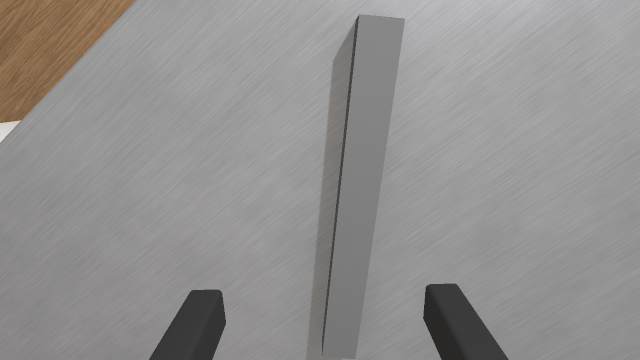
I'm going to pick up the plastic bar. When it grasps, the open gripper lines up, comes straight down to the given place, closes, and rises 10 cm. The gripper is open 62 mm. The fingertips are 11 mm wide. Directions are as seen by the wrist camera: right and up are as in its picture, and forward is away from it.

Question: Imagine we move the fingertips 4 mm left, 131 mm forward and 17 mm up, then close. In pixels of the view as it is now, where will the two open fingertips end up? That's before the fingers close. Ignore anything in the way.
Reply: (273, 211) and (359, 209)

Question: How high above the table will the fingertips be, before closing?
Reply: 11 mm

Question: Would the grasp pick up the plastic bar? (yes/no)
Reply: no
